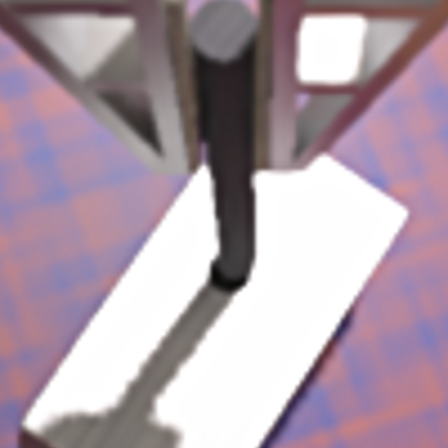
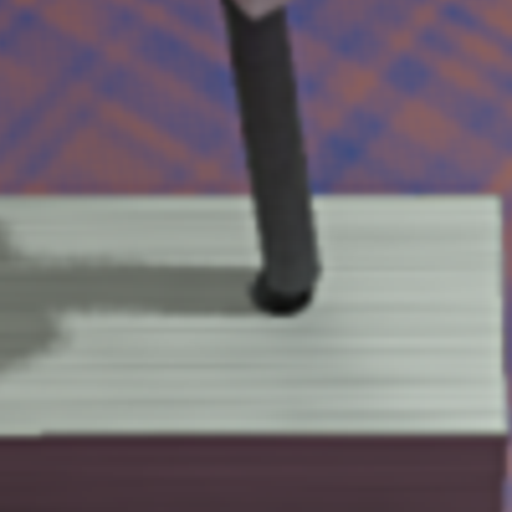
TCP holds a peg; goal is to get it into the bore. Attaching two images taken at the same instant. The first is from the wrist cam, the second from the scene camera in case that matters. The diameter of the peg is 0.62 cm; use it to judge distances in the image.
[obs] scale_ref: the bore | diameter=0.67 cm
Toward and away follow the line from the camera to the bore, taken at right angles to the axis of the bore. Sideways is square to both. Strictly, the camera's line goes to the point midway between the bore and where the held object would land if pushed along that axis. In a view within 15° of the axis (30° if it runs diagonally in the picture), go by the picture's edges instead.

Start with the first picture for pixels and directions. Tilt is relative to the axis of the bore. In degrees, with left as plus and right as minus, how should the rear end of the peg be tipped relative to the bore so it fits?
-9°

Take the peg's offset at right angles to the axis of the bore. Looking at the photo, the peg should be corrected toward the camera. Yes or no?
Yes
